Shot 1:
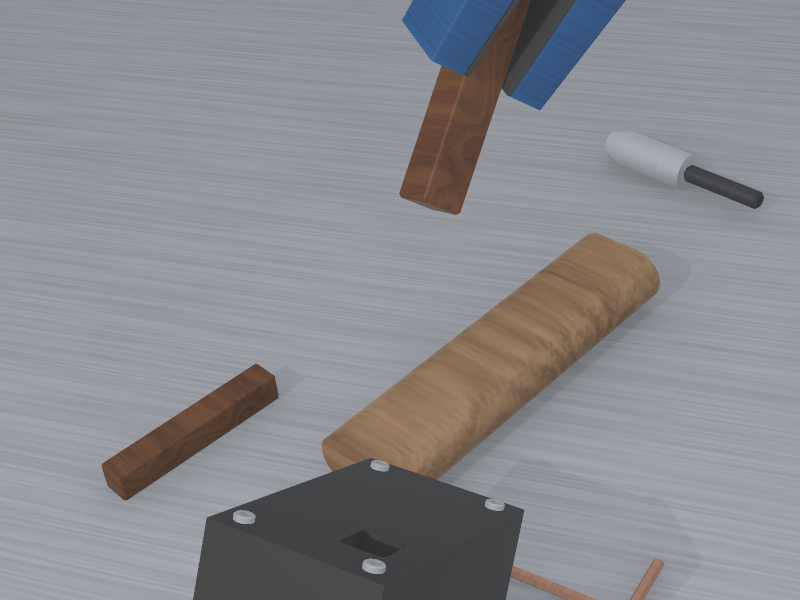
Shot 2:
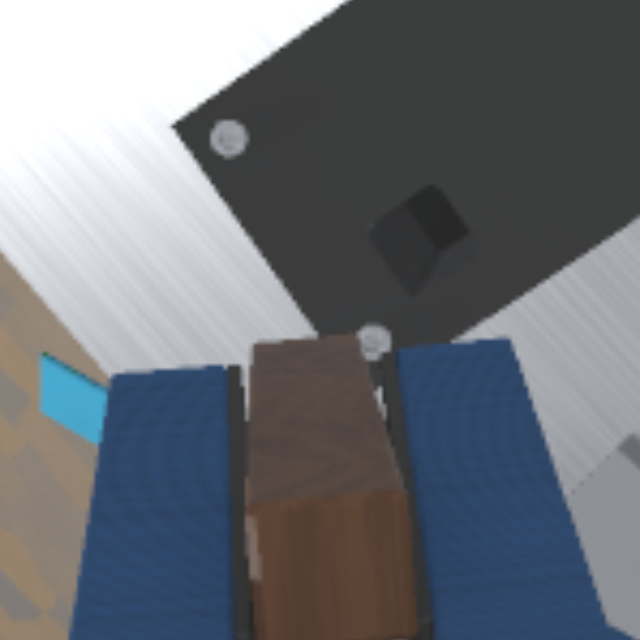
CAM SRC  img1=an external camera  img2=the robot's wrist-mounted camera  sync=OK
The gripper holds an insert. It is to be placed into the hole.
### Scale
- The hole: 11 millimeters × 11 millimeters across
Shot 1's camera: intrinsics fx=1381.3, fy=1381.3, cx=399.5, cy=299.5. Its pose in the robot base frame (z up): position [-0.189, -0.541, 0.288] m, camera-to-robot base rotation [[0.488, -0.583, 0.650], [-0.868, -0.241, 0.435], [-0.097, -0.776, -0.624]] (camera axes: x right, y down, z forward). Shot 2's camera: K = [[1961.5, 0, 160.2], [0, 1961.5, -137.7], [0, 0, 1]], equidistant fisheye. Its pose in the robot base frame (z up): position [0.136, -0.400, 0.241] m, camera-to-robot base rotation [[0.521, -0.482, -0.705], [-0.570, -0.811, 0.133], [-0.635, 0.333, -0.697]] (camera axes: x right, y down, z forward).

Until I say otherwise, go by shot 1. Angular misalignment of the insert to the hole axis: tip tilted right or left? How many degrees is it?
left, 8 deg
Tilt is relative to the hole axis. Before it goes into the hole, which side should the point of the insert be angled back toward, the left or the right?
It should be angled back toward the right.
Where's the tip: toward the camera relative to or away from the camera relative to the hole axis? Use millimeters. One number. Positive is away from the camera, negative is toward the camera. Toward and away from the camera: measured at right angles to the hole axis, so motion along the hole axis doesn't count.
1
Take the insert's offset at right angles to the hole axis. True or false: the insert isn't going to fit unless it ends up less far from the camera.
True
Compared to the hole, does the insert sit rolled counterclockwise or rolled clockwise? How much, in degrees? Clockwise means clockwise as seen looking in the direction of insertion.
clockwise, 30 deg
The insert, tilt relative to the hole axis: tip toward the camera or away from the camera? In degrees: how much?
toward, 11 deg
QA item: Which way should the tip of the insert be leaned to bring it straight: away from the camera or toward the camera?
The tip should be leaned 11° away from the camera.
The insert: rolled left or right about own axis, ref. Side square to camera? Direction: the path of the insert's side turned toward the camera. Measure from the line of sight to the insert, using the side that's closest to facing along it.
right
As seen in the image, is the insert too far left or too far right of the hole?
Too far left
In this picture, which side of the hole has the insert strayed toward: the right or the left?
It has strayed toward the left.
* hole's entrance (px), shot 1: (373, 543)
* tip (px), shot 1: (428, 206)
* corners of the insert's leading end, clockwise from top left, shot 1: (400, 197), (424, 202), (456, 215), (432, 210)
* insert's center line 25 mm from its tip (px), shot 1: (468, 86)
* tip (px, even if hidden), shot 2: (309, 390)
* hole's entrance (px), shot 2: (423, 241)
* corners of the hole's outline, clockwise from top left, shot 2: (362, 229), (434, 180), (485, 253), (412, 301)
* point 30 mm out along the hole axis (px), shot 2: (388, 299)
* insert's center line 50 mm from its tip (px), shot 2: (327, 538)
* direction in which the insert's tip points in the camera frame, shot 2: [0.05, 0.08, 1.00]
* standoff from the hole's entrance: 71 mm
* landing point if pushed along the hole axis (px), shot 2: (414, 228)
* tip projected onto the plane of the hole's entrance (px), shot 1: (365, 540)
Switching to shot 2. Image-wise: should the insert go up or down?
Down
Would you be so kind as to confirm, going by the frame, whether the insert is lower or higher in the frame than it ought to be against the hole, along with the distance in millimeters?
Higher, 2 mm
